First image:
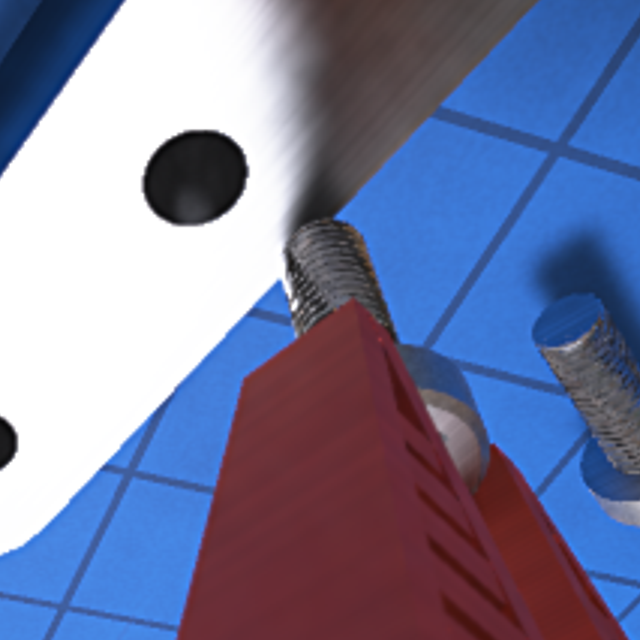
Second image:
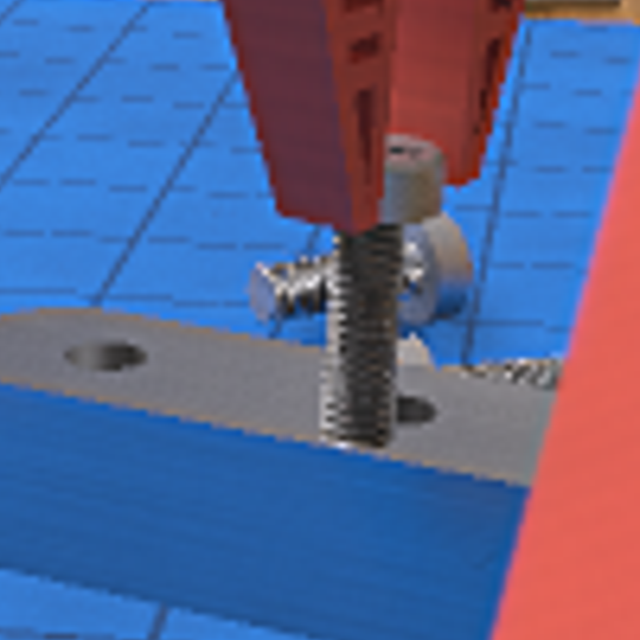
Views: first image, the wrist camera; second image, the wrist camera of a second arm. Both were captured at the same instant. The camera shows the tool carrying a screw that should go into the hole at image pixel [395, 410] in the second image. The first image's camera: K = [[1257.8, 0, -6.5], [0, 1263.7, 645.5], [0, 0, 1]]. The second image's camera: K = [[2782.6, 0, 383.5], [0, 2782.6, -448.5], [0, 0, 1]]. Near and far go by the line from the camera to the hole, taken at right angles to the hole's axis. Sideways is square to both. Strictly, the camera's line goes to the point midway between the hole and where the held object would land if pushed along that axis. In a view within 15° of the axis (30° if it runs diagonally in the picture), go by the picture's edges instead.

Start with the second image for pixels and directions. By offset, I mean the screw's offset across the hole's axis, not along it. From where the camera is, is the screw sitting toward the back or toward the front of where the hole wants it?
front
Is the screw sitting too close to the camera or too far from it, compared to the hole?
Too close
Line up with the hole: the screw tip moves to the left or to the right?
Right
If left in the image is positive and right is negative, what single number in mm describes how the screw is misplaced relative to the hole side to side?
+4 mm
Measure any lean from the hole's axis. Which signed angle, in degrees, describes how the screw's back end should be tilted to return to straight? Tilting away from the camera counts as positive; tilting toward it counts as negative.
-2°
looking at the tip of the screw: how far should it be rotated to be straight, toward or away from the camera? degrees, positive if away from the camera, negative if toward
+2°
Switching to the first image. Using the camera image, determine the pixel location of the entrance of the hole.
(194, 179)
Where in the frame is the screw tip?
(322, 256)
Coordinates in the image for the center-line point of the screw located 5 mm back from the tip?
(330, 286)
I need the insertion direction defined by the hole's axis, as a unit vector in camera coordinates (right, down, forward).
[-0.01, -0.76, 0.65]
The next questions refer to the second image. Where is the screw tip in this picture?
(356, 438)
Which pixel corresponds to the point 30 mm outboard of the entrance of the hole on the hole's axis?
(405, 141)
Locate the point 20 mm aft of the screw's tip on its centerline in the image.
(367, 249)
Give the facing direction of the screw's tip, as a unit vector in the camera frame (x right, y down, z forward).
[-0.06, 1.00, 0.03]
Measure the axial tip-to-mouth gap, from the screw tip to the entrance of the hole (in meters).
0.002 m
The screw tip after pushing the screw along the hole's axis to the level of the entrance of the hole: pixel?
(356, 455)
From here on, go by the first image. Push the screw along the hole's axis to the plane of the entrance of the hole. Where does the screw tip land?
(318, 245)
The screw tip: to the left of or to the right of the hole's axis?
Right
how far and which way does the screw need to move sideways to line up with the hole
9 mm left
